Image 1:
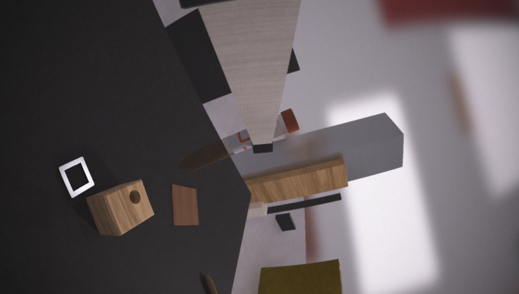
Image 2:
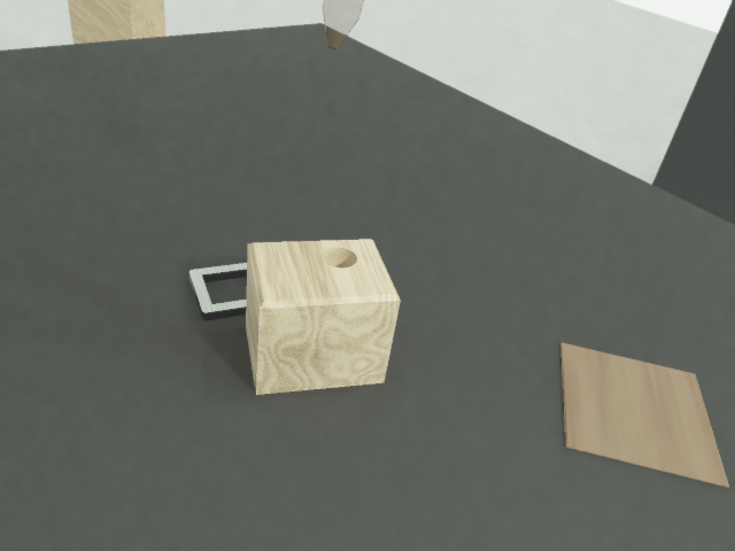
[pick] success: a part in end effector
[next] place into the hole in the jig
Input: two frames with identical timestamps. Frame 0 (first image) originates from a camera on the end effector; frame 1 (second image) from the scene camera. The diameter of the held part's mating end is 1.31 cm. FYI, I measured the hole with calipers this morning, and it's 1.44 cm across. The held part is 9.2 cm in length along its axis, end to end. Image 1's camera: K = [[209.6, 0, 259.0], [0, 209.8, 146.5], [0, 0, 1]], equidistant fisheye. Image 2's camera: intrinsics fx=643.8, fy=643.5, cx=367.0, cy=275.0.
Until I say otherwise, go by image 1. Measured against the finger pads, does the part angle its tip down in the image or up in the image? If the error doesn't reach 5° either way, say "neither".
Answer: down
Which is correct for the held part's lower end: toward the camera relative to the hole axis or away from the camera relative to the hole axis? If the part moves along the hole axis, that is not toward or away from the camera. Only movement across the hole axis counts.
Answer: toward
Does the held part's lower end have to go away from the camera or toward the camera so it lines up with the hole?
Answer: away
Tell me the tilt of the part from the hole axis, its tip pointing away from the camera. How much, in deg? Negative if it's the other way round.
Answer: -8.6
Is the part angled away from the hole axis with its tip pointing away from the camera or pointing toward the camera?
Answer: toward
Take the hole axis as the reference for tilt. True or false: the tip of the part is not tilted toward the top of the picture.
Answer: True
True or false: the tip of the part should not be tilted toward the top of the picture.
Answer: False
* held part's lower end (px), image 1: (179, 167)
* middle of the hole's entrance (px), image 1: (135, 196)
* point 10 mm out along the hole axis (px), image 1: (140, 195)
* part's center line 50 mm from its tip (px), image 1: (238, 142)
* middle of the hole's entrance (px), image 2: (339, 257)
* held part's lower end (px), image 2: (332, 48)
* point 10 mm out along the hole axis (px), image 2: (341, 236)
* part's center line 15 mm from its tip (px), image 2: (343, 3)
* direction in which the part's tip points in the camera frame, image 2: [-0.26, 0.86, 0.43]
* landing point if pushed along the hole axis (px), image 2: (315, 233)
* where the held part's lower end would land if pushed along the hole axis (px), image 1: (124, 182)
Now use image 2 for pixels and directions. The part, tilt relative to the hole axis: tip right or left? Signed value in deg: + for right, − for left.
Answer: -7.6
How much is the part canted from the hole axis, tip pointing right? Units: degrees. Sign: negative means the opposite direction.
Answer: -7.6
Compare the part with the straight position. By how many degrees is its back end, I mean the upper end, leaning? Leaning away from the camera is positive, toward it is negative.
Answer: +9.0°
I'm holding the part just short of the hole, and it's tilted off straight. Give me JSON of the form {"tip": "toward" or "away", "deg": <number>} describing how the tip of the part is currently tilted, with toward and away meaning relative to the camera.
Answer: {"tip": "toward", "deg": 9.0}
